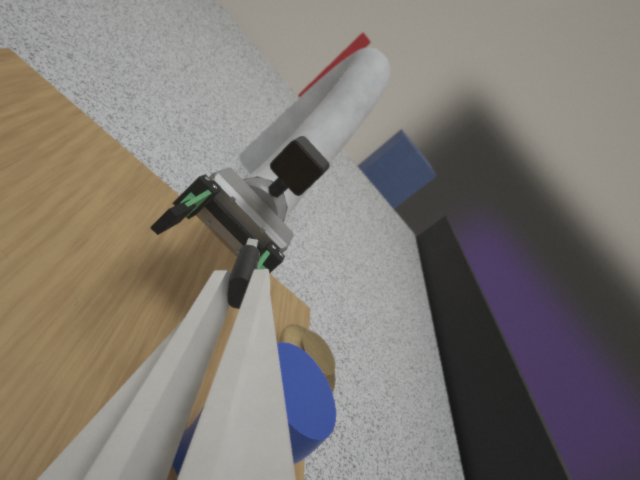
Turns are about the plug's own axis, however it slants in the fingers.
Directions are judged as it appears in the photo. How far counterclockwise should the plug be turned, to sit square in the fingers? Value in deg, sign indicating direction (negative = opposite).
12
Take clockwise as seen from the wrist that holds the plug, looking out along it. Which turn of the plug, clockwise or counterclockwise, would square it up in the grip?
counterclockwise
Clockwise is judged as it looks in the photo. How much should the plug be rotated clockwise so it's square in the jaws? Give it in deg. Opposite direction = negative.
-12
